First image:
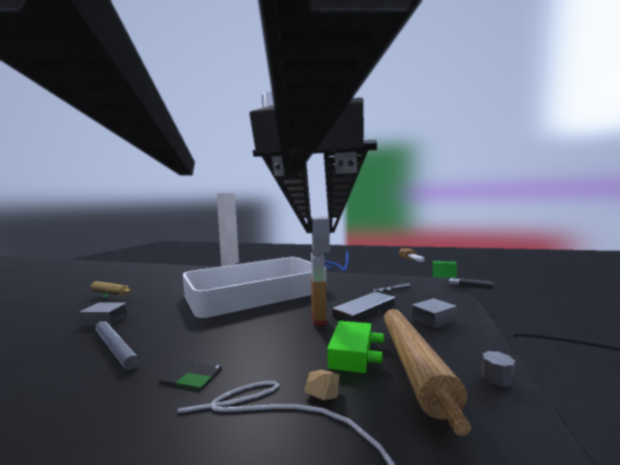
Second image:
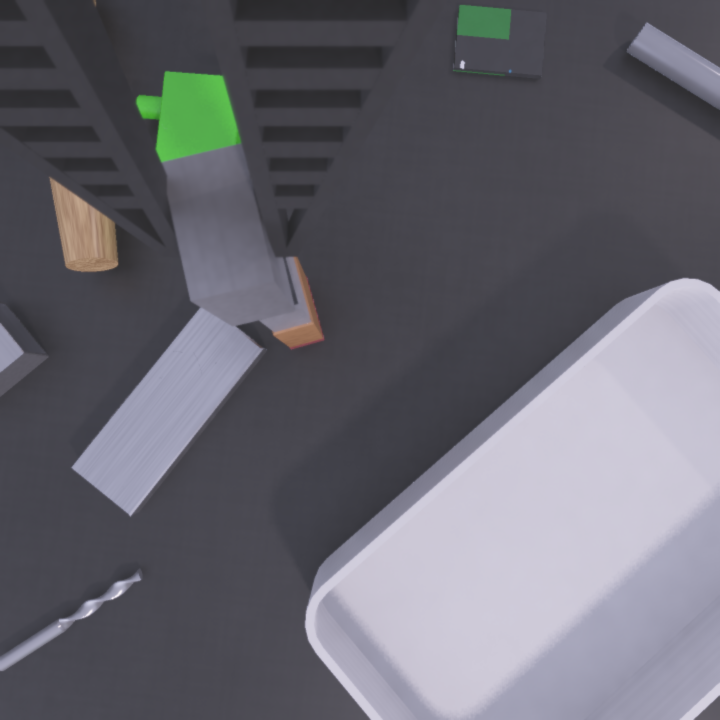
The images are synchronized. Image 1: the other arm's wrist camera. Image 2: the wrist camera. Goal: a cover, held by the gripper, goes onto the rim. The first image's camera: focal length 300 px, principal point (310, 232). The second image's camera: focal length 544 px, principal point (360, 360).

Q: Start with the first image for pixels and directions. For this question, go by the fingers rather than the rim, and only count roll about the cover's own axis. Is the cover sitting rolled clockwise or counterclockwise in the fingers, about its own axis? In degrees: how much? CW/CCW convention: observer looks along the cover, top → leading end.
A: 14° counterclockwise
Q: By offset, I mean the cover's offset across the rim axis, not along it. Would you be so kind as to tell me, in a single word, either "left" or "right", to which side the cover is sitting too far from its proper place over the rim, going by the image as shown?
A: right
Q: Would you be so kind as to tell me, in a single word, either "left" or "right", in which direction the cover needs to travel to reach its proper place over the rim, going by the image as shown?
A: left
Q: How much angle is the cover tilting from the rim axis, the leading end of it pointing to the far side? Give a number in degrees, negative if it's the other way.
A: 1
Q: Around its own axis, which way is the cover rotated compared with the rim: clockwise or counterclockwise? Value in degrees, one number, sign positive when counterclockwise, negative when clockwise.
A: -2
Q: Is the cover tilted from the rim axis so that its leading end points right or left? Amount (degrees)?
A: 0°
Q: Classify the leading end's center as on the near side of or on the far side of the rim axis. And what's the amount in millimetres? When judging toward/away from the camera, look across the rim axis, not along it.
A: 0.8 mm to the near side
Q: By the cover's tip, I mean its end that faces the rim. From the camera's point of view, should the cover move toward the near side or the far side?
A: Toward the far side.
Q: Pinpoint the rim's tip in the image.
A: (317, 254)
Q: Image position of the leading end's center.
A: (320, 250)
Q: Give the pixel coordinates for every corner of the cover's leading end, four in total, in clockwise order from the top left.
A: (312, 247), (326, 247), (329, 252), (313, 253)
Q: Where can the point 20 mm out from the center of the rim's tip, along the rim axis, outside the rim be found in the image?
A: (316, 233)
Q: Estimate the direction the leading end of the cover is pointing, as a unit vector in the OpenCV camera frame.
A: [0.03, 0.99, 0.13]
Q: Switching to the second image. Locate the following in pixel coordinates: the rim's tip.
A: (269, 271)
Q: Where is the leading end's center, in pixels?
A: (252, 266)
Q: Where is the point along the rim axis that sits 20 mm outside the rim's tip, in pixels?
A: (252, 248)
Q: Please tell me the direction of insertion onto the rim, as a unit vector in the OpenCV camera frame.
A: [0.00, 0.07, 1.00]
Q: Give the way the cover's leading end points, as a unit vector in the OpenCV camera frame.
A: [0.00, 0.08, 1.00]
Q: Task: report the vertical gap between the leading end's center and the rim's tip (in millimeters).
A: 4.4
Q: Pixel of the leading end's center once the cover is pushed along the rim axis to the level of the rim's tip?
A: (255, 270)
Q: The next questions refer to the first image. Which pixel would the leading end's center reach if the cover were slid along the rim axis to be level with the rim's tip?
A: (320, 254)
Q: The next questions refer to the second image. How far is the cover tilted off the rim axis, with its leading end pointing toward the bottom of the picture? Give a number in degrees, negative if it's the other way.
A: 1
